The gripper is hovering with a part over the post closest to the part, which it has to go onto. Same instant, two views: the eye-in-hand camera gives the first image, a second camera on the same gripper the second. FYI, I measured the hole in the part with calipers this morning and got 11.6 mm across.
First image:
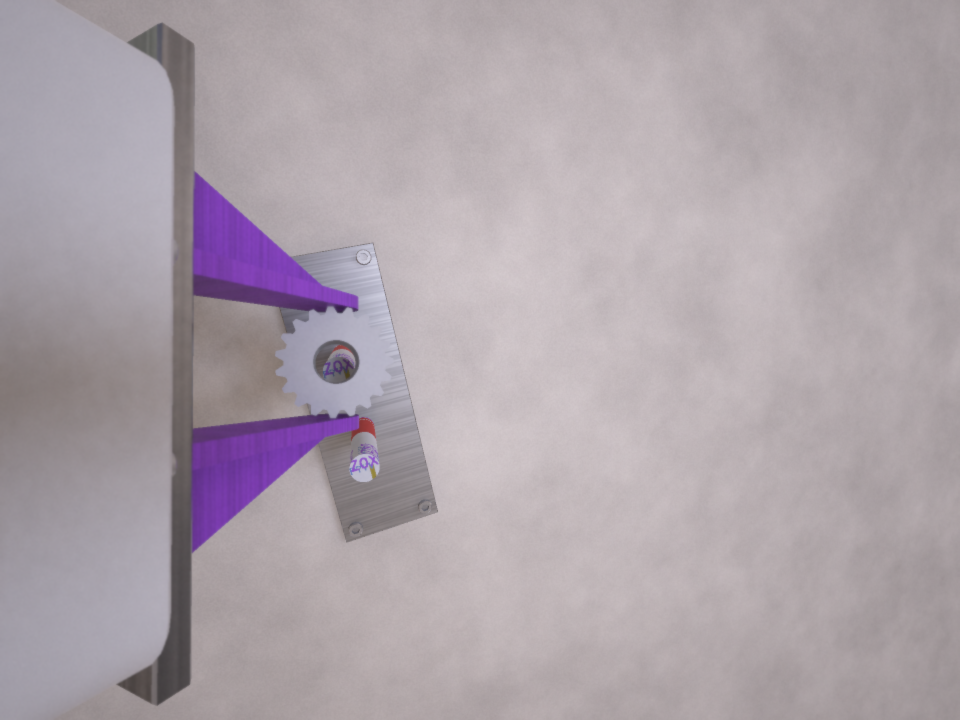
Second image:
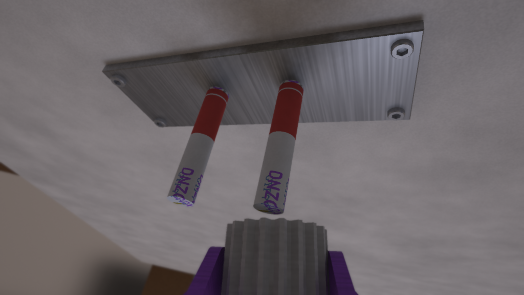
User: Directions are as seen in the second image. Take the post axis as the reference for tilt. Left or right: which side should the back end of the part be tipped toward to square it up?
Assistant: Left
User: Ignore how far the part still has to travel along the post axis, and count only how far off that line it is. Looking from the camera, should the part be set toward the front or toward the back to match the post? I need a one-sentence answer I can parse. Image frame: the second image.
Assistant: It should be set toward the back.
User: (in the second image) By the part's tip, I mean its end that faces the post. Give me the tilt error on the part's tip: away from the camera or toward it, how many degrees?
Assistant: Toward the camera, 3°
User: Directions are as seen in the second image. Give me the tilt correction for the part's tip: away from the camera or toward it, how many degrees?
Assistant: Away from the camera, 3°
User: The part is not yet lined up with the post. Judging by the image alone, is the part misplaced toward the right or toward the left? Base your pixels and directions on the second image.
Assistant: Toward the right
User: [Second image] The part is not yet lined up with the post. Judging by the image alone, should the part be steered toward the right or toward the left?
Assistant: Toward the left
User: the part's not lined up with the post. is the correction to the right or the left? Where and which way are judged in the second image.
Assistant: to the left
